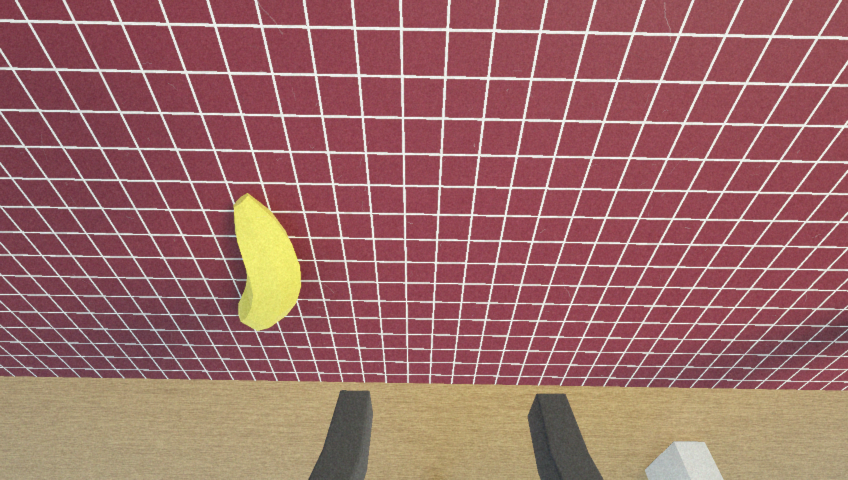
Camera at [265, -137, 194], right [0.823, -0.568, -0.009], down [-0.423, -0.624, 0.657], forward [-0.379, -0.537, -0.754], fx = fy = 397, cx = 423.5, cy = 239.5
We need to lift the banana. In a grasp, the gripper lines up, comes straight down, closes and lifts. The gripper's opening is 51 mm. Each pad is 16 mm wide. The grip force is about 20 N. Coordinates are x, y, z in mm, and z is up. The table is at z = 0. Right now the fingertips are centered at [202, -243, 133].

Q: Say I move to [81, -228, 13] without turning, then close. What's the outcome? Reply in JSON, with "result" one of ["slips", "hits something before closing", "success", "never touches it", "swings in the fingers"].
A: {"result": "success"}

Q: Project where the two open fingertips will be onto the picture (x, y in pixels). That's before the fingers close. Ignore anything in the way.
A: [231, 263] and [310, 264]

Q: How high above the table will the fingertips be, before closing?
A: 13 mm

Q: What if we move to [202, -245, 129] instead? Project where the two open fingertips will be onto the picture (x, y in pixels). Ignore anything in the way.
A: [376, 393] and [531, 395]

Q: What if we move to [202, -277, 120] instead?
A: [430, 405] and [561, 408]

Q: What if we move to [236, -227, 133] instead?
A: [430, 344] and [623, 347]

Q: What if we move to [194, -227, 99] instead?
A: [337, 302] and [475, 305]
